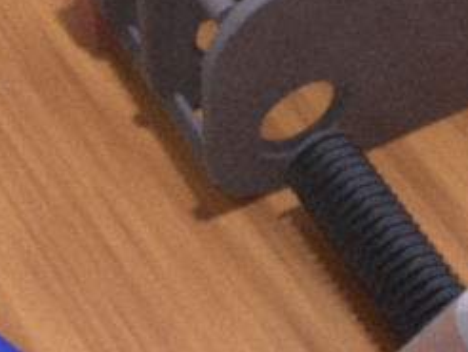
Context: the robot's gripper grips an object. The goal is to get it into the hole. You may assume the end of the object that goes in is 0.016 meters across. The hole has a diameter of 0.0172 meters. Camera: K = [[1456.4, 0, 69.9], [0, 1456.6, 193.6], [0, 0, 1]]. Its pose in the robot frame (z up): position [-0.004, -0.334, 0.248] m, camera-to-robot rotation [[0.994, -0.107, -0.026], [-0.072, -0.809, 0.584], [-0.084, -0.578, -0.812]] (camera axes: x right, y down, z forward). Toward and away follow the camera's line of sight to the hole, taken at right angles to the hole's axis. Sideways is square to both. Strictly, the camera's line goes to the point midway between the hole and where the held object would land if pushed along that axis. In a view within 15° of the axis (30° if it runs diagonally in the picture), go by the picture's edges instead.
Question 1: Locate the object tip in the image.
(315, 155)
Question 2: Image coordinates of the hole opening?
(303, 120)
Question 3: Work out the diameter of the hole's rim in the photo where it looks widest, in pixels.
88 px
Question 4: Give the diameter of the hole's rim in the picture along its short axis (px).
45 px
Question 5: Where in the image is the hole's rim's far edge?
(316, 137)
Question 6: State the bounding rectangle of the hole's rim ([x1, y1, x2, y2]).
[265, 88, 341, 151]
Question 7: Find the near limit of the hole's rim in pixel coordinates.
(289, 101)
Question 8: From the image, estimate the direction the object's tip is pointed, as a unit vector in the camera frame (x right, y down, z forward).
[-0.42, -0.72, 0.56]
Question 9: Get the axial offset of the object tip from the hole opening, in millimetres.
5 mm
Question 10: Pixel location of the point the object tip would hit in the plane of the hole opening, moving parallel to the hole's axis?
(302, 137)
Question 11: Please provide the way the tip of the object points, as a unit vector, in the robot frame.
[-0.35, 0.94, 0.00]
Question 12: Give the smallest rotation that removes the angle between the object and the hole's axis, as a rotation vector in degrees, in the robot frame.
[0, 0, 0]
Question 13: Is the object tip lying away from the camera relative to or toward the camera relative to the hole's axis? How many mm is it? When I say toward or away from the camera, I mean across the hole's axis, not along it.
away, 5 mm
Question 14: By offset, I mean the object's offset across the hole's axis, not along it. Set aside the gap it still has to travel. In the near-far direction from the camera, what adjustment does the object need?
Move it nearer the camera.
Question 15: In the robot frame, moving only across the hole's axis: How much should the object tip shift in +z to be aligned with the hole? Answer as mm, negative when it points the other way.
+6
